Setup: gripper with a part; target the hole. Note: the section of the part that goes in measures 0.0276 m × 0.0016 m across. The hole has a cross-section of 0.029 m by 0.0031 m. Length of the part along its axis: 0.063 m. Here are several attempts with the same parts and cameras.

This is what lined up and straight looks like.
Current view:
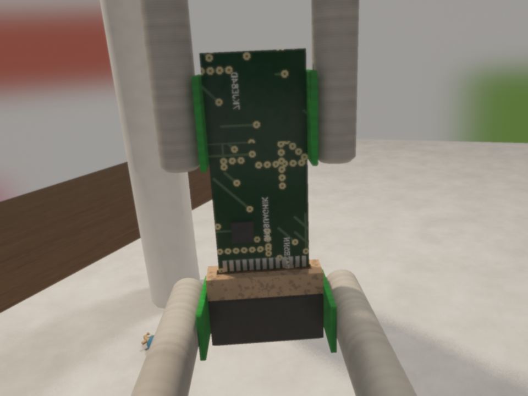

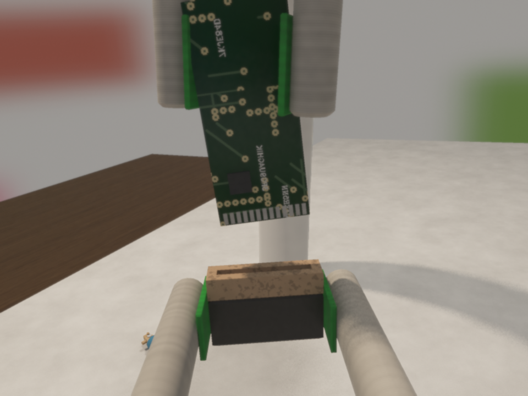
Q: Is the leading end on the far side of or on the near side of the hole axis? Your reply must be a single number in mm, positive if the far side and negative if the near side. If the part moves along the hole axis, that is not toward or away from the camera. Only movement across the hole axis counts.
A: 5
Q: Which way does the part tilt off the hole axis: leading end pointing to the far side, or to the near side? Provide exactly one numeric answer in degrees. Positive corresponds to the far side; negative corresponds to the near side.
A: 0.3
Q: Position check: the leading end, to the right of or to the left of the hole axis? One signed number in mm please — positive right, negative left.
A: 1
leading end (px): (265, 219)
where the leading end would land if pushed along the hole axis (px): (267, 261)
